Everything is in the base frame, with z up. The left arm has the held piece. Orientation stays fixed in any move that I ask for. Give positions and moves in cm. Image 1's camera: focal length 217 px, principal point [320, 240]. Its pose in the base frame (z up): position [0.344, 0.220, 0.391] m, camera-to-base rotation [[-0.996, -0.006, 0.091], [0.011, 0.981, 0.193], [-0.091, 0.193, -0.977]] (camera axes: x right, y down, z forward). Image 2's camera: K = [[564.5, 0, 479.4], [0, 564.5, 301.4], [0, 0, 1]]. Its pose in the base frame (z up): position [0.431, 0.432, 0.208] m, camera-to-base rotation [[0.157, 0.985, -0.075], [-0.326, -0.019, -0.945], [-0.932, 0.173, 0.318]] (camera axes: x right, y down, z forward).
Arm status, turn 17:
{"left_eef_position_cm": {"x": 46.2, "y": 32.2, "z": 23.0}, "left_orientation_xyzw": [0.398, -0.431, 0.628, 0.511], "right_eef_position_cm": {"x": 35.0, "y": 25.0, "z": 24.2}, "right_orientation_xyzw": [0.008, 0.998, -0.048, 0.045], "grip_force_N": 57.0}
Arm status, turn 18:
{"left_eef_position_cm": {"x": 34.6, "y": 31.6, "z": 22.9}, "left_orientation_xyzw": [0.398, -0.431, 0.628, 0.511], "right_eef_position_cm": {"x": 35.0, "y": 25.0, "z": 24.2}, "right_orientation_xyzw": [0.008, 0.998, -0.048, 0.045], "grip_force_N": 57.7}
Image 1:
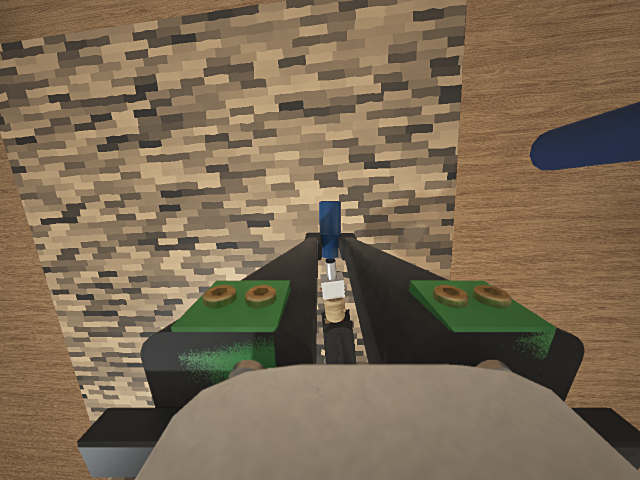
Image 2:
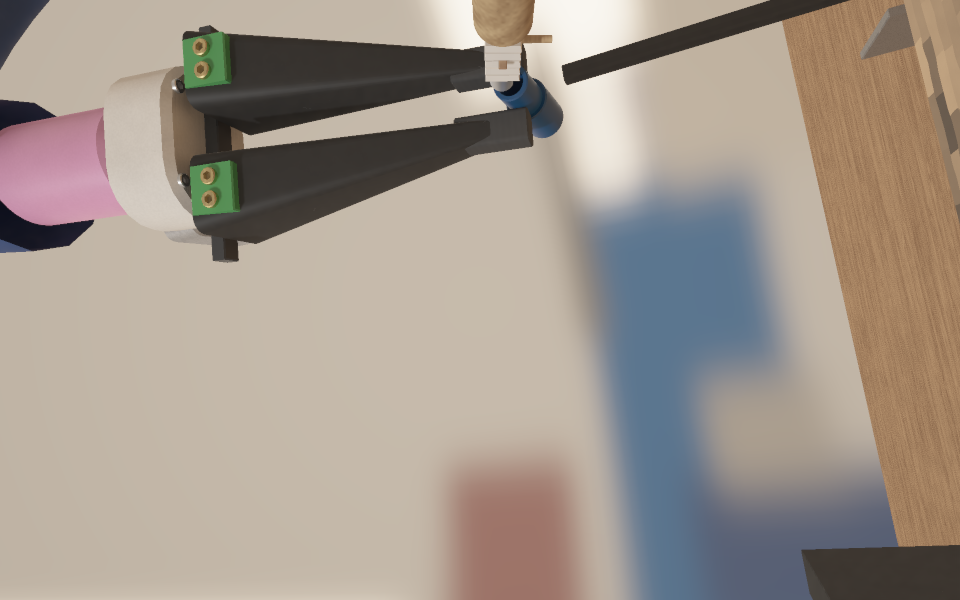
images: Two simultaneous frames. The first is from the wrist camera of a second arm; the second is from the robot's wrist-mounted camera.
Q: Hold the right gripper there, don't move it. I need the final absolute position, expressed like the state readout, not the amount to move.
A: {"x": 35.0, "y": 25.0, "z": 24.2}
